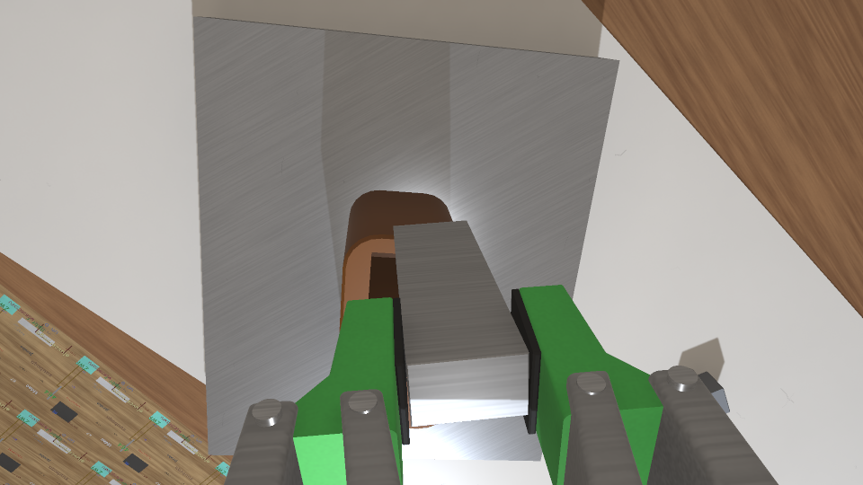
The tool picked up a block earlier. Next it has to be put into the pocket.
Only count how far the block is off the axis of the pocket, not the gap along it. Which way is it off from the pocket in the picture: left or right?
Right
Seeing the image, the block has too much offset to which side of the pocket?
The right
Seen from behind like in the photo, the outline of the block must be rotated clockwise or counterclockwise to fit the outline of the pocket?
clockwise
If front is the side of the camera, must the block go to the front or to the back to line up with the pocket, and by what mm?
To the back, 11 mm.
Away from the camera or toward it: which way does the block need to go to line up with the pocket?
away
